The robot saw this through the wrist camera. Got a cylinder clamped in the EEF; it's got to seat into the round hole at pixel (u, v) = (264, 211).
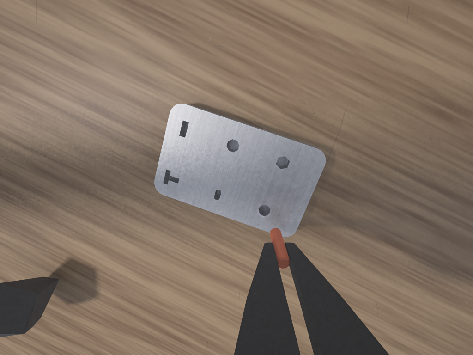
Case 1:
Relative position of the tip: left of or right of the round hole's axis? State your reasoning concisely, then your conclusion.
Tip at (275, 232), round hole at (264, 211)
Gap along the axis ≈ 8.1 mm
Pushed straight in, it lands at (275, 226)
Its miss has a component of 10.8 px right
Scale that way ≈ 1.46 px/mm
Offset = 10.8 / 1.46 = 7.4 mm
So: right

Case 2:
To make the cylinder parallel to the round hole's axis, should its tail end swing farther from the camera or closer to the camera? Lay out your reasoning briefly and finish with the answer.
Tip at (275, 232)
30 mm back along its center line: (283, 262)
If it were straight, that would be at (276, 257)
The difference has a component of 4.7 px farther from the camera
At about 1.61 px/mm, that's 4.7 / 1.61 = 2.9 mm
Its tail end leans asin(2.9 / 30) = 6° that way, so its tip points closer to the camera
So: closer

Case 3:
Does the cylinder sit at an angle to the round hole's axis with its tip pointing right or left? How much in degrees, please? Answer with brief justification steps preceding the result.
Tip at (275, 232)
30 mm back along its center line: (283, 262)
If it were straight, that would be at (276, 257)
The difference has a component of 7.2 px right
At about 1.85 px/mm, that's 7.2 / 1.85 = 3.9 mm
Its tail end leans asin(3.9 / 30) = 7° that way, so its tip points left
So: left, 7°

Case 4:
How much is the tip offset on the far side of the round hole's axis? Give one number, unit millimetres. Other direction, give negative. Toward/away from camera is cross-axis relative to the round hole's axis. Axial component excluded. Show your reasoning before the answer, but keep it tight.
Tip at (275, 232), round hole at (264, 211)
Gap along the axis ≈ 8.1 mm
Pushed straight in, it lands at (275, 226)
Its miss has a component of 15.2 px farther from the camera
Scale that way ≈ 1.34 px/mm
Offset = 15.2 / 1.34 = 11.3 mm
So: 11.3
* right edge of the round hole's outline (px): (270, 211)
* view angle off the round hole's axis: 22°
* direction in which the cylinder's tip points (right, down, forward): [0.00, -0.35, 0.94]
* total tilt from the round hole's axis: 9°
